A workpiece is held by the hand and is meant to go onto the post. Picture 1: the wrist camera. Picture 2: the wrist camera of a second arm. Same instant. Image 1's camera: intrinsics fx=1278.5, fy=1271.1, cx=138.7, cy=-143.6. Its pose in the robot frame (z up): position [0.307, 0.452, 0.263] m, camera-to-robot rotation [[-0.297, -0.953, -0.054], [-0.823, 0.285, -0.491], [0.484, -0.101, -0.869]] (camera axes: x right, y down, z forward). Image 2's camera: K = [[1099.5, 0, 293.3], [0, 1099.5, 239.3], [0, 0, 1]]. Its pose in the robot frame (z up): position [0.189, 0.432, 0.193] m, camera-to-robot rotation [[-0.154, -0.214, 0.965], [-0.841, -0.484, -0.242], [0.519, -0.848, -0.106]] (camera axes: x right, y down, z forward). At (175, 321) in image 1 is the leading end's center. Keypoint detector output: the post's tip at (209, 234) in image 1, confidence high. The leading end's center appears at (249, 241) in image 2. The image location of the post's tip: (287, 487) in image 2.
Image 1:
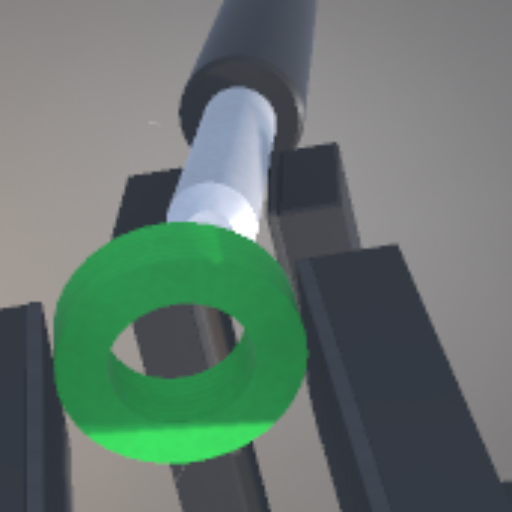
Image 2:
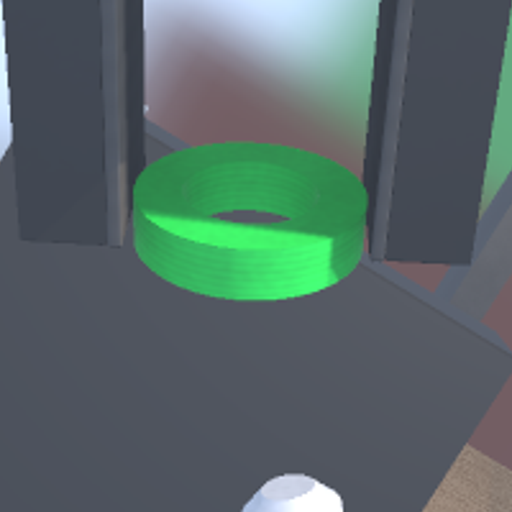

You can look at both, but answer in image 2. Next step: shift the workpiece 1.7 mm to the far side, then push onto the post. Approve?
Not yet. That move goes the wrong way. Tilt the workpiece's back end 10.1° left and 16.8° to the far side, pivoting on its leading end. Move the workpiece 1.7 mm to the near side. Then push it straight on.
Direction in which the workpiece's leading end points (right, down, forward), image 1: [-0.08, -0.34, 0.94]
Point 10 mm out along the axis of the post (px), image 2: (268, 368)
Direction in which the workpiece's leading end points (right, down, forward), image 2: [-0.06, 0.87, 0.49]
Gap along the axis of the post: 19.7 mm
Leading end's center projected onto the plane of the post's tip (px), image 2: (287, 477)
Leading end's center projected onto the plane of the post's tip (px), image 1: (205, 215)

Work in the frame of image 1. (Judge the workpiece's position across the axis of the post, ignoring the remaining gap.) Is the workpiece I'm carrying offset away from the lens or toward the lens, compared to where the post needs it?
It's offset toward the lens.

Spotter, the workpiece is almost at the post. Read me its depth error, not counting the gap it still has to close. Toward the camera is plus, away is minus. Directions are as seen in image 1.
+1.6 mm
